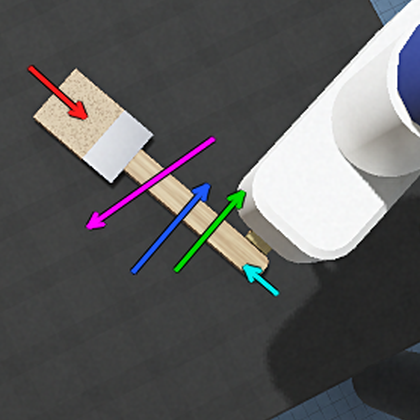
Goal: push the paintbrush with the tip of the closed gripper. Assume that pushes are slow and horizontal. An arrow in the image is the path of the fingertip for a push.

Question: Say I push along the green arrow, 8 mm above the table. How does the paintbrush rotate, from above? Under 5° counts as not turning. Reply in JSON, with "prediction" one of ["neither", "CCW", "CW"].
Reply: {"prediction": "CCW"}
